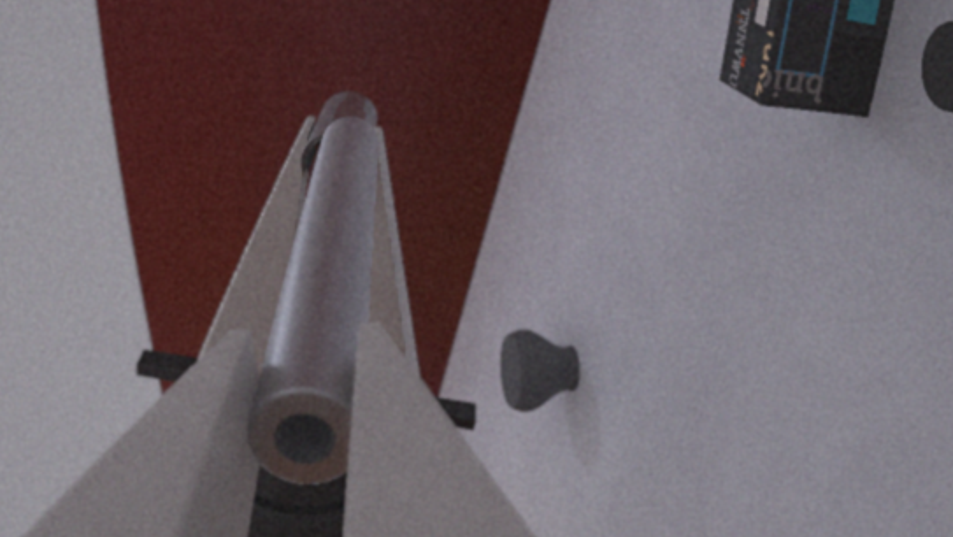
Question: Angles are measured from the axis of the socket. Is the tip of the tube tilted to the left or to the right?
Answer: The tip is tilted to the left.
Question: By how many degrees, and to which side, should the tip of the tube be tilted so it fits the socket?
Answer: 2° to the right
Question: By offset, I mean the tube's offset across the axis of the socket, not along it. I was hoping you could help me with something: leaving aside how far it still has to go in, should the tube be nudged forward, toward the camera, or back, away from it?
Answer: back
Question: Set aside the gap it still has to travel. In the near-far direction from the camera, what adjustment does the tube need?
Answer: Move it farther from the camera.
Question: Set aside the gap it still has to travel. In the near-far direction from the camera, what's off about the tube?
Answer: It's too near the camera.
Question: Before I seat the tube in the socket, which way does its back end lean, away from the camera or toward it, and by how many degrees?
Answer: Toward the camera, by 3 degrees.
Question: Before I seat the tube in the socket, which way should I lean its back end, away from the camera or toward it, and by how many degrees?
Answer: Away from the camera, by 3 degrees.
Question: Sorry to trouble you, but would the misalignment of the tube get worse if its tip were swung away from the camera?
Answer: Yes
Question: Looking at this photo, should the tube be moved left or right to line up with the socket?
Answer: It should be moved left.
